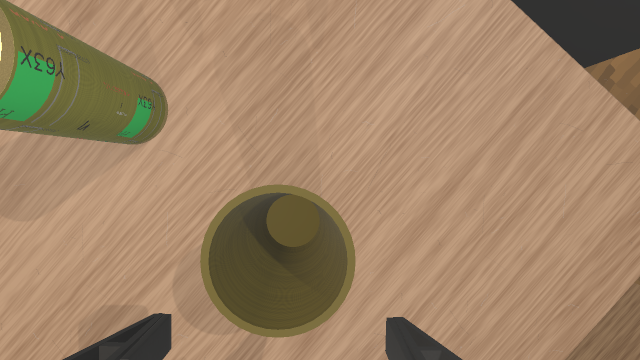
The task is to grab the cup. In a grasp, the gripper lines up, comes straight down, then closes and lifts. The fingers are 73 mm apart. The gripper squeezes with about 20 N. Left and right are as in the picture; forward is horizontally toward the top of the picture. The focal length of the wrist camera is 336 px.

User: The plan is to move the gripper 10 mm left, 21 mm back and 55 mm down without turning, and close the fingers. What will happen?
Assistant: A finger catches its edge, and pushes it aside.
